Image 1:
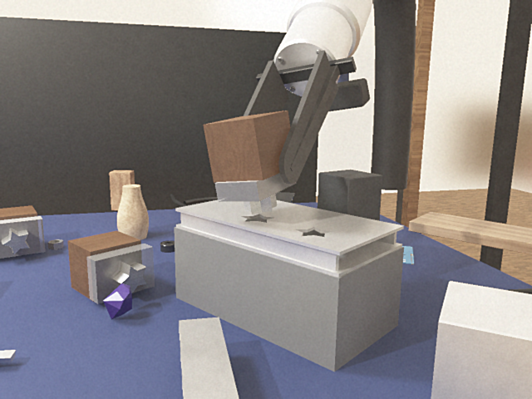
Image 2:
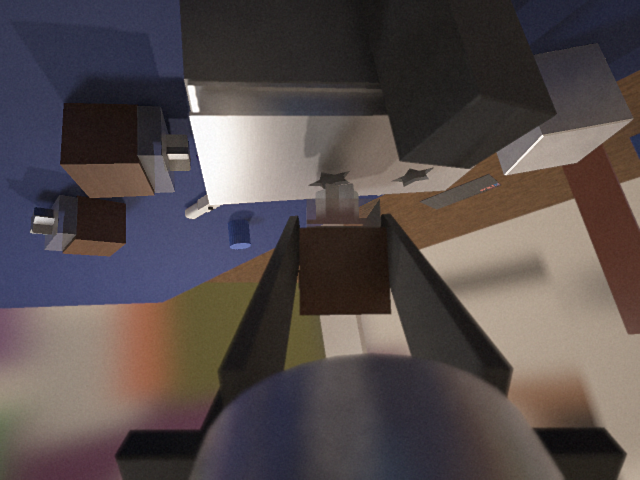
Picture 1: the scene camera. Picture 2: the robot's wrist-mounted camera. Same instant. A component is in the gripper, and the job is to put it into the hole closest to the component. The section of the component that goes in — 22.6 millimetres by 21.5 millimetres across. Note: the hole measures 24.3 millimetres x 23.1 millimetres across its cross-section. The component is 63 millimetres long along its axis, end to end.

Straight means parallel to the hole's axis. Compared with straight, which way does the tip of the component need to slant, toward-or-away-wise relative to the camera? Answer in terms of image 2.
Away from the camera
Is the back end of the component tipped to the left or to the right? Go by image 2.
left
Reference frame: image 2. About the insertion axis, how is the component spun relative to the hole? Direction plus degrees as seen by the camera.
CCW 10°
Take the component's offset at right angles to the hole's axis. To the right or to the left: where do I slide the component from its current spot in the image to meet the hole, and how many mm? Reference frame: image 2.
To the left, 3 mm
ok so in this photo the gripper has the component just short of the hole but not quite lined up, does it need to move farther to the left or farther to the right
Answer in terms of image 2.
farther to the left
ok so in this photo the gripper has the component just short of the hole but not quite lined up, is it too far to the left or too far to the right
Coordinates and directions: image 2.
too far to the right
